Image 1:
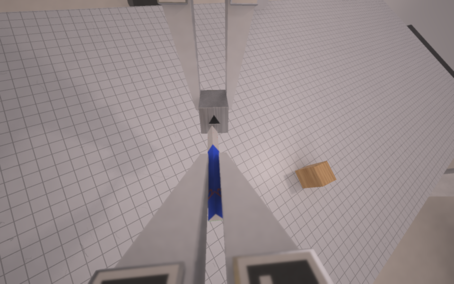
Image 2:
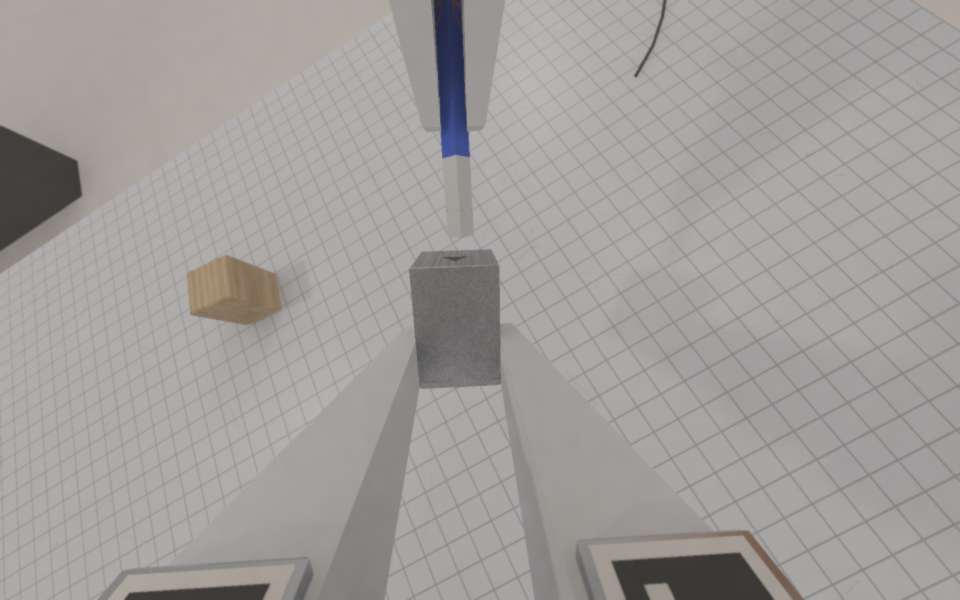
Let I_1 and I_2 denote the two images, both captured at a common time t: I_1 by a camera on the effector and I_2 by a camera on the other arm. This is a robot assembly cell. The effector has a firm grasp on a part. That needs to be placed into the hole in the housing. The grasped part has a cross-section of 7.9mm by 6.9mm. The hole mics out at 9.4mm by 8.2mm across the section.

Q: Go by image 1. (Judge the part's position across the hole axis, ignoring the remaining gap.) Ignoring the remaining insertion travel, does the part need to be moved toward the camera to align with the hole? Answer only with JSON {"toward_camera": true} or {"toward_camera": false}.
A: {"toward_camera": true}
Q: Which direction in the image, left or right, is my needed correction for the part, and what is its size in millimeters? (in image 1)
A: Right, 2 mm
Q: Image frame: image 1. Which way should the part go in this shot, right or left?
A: It should go right.
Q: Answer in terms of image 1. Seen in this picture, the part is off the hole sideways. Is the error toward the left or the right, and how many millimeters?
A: Toward the left, 2 mm
